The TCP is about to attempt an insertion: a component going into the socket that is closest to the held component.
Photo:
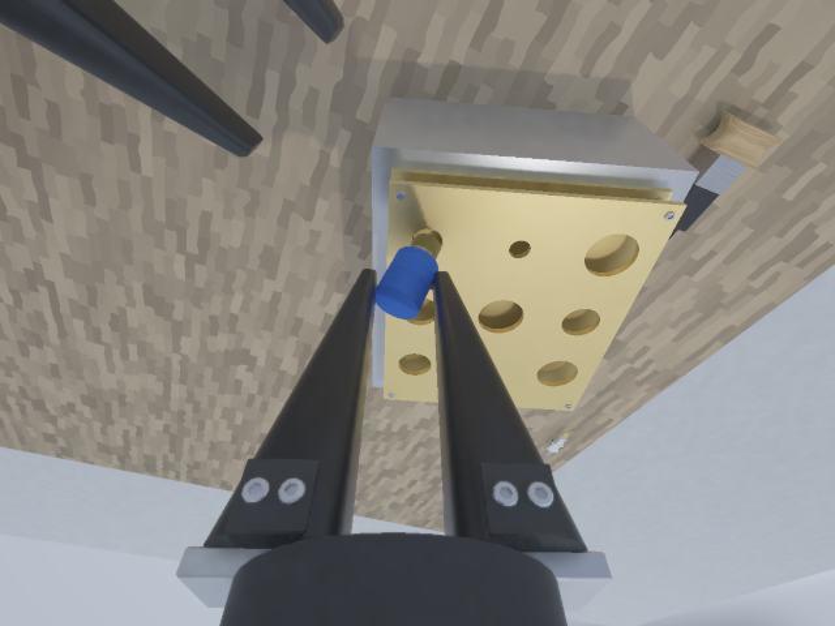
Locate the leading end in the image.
(427, 243)
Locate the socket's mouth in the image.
(427, 242)
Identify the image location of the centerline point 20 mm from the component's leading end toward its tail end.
(411, 273)
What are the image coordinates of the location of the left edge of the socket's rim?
(411, 242)
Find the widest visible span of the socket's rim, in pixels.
31
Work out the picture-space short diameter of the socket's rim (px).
26
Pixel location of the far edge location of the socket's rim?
(427, 255)
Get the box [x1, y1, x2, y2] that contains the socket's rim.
[411, 229, 442, 255]
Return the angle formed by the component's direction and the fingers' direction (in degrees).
26.3
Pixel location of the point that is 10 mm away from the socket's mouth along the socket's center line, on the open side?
(427, 254)
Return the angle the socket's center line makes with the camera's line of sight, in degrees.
32.7
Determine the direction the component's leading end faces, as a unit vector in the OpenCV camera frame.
[0.38, -0.75, 0.54]
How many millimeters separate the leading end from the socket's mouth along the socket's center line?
4.1 mm
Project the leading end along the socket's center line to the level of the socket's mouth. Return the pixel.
(427, 239)
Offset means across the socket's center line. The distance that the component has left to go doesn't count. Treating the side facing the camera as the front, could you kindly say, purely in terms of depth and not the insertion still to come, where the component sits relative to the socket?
In front of it
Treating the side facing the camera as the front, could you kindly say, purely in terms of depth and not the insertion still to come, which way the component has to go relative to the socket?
Toward the back
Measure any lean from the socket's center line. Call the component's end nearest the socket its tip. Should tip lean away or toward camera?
away
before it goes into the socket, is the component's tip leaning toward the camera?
yes
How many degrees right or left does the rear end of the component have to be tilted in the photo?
20.8° right.
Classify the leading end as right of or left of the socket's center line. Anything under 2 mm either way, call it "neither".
neither
